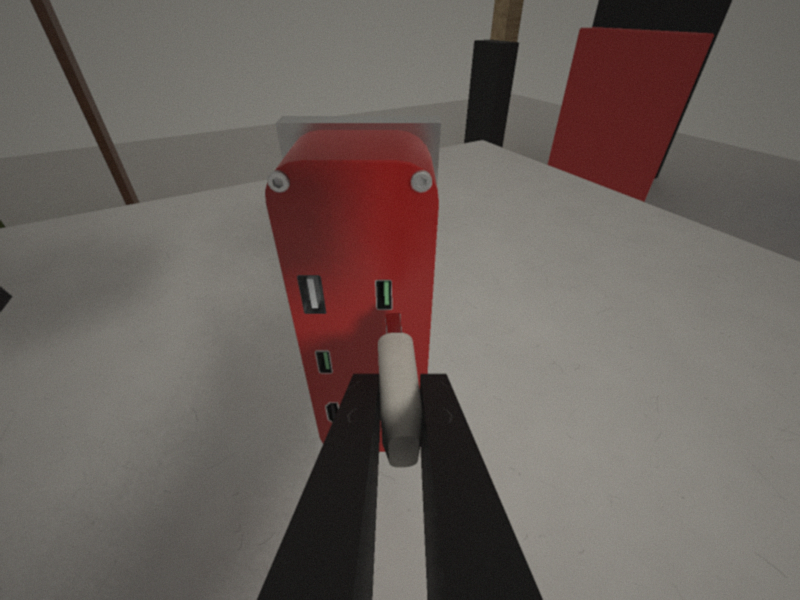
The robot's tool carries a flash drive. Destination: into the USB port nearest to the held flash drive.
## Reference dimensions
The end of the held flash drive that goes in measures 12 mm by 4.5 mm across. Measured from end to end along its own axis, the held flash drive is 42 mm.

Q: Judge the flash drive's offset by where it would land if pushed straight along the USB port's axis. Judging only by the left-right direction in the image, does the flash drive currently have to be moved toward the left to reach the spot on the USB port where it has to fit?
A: Yes
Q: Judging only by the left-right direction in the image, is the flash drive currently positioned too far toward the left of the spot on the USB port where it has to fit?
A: No
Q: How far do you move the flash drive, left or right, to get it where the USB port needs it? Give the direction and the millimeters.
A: 3.4 mm left
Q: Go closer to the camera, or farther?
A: Closer.
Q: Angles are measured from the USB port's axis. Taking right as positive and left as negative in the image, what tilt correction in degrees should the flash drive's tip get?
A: 4.1°
